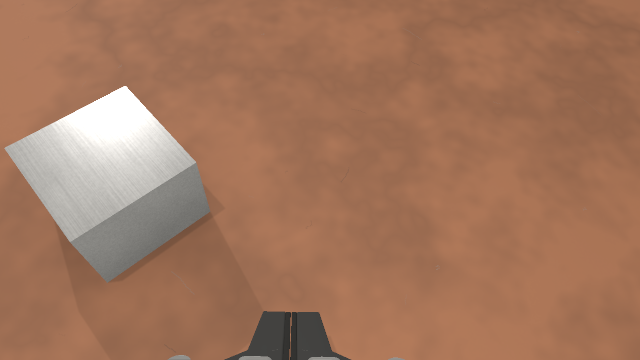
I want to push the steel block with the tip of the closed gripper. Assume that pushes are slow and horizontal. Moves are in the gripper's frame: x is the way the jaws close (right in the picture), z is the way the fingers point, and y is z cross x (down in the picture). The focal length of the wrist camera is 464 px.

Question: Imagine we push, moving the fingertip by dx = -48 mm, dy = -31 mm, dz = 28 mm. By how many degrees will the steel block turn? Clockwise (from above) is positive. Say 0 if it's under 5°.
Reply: 0
